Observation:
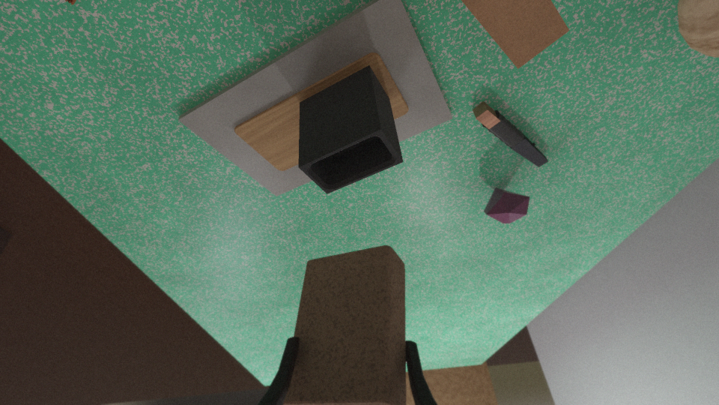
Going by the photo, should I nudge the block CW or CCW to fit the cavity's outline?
Nudge it 2.2° CCW.

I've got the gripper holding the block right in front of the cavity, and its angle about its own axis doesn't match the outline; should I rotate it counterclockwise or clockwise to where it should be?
Rotate it 2.2° counterclockwise.

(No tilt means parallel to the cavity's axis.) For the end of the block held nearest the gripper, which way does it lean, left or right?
left

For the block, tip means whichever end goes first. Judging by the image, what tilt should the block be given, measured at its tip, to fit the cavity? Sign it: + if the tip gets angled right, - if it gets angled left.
-9.0°

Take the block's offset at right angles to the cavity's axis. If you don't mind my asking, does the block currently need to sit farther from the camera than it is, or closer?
farther

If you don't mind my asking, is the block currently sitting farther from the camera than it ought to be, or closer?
closer

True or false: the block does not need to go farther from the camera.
False

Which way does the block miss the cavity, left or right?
left

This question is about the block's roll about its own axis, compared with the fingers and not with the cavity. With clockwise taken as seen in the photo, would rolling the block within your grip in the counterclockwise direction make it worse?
Yes

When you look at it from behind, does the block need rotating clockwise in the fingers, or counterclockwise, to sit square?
clockwise

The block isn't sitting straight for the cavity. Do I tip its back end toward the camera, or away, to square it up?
Away
